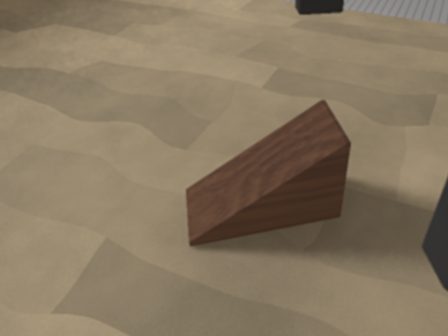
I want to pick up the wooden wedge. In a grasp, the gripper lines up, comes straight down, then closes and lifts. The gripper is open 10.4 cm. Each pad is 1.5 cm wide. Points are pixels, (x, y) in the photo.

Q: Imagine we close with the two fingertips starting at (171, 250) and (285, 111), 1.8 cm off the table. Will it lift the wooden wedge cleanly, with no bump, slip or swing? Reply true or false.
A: false
